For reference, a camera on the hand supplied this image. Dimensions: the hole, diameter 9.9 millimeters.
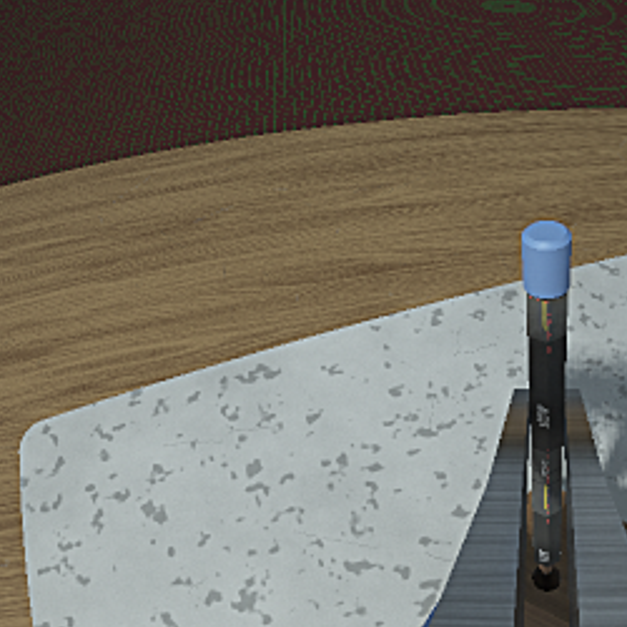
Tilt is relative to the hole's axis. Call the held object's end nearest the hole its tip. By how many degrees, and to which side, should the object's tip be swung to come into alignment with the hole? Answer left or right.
9 degrees, left

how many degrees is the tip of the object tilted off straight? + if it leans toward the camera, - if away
+2°

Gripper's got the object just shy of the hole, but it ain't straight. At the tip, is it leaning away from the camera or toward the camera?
Toward

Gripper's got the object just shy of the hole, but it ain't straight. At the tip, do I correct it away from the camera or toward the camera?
Away
